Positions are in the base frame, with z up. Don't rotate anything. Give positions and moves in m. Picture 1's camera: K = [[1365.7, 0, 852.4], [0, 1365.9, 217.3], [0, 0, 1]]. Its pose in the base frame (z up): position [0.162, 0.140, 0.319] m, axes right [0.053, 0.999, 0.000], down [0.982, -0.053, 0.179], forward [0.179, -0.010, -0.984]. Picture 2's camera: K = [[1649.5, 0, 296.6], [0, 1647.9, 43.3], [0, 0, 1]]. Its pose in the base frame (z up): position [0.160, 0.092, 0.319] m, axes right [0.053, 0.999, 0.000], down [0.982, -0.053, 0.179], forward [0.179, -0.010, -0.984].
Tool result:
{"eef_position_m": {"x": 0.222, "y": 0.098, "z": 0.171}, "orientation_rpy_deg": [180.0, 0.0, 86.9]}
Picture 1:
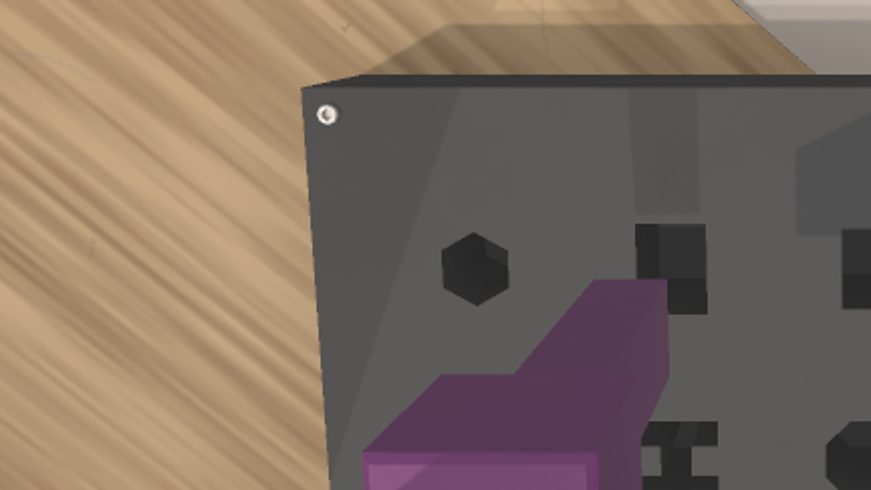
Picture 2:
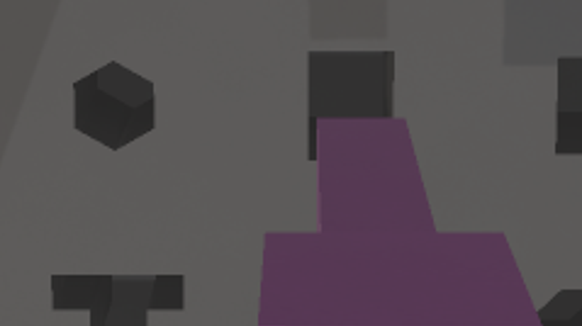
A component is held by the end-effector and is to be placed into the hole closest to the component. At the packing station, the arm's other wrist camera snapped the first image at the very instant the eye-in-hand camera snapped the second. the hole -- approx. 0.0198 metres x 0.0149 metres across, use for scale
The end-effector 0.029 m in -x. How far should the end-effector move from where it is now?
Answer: {"x": -0.029, "y": 0.000, "z": 0.000}
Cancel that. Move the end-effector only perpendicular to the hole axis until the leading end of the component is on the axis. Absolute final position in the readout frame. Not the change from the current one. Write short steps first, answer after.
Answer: Now at {"x": 0.222, "y": 0.098, "z": 0.171}
Move by {"x": 0.001, "y": 0.000, "z": 0.000}
x: 0.222 + 0.001 = 0.223
y: 0.098 + 0.000 = 0.098
z: 0.171 + 0.000 = 0.171
=> {"x": 0.223, "y": 0.098, "z": 0.171}
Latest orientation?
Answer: [180.0, 0.0, 86.9]
